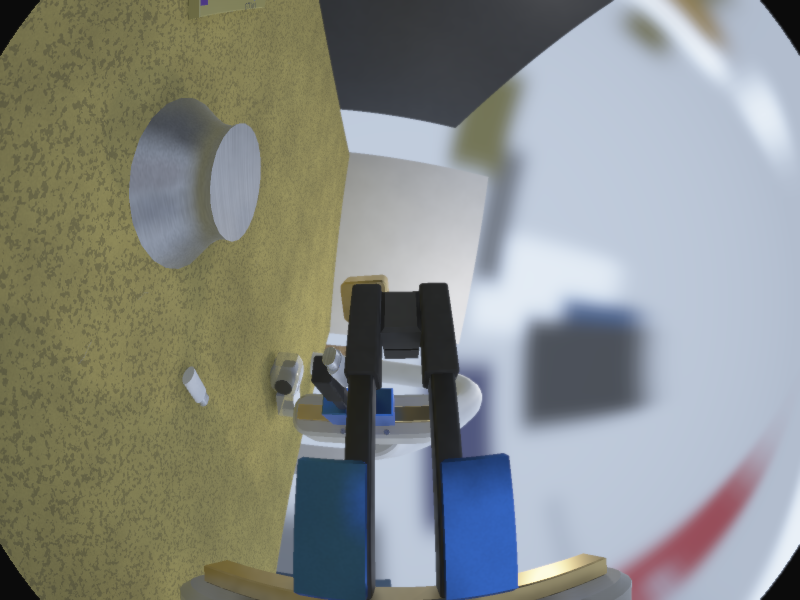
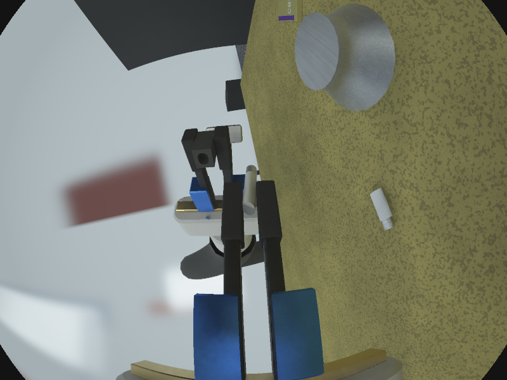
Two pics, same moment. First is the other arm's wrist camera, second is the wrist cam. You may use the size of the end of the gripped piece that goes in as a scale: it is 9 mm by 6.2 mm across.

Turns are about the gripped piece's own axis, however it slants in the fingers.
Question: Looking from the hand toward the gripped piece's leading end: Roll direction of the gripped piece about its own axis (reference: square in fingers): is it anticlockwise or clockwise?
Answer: Anticlockwise
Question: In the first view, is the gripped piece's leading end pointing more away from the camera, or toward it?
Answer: Toward
